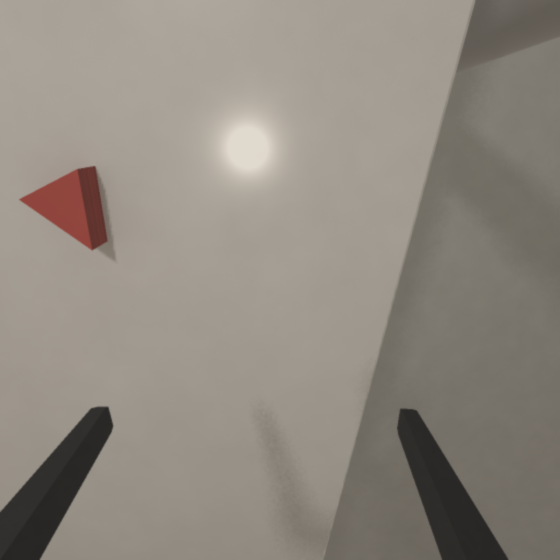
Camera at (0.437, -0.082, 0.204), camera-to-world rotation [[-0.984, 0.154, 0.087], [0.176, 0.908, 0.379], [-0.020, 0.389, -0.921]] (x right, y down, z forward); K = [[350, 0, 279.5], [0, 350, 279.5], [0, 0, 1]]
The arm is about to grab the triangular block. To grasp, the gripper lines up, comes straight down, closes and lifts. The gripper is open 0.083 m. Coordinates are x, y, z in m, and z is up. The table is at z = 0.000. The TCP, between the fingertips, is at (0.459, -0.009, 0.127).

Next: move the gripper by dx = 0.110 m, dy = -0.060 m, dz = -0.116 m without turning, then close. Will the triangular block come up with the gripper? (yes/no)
yes

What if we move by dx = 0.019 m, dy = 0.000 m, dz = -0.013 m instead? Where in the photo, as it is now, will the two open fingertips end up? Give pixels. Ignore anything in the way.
(75, 393) and (327, 394)

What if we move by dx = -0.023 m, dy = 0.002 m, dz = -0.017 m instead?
(201, 372) and (453, 373)

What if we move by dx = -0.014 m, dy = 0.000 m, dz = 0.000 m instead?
(157, 410) and (449, 412)

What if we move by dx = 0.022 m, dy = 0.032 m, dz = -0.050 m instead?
(142, 393) and (322, 394)
